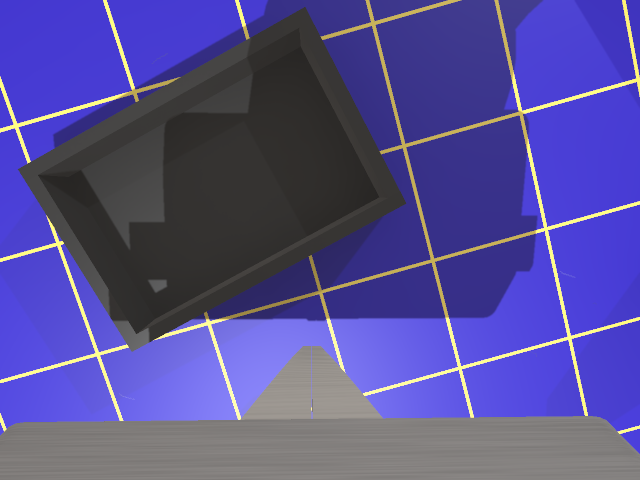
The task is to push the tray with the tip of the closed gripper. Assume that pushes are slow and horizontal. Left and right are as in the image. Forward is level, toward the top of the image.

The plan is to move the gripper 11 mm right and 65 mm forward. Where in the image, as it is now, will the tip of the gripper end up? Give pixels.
(350, 136)

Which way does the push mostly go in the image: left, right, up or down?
up

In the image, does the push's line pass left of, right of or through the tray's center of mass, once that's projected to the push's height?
Right of it

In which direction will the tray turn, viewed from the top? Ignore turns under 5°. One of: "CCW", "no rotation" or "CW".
CCW
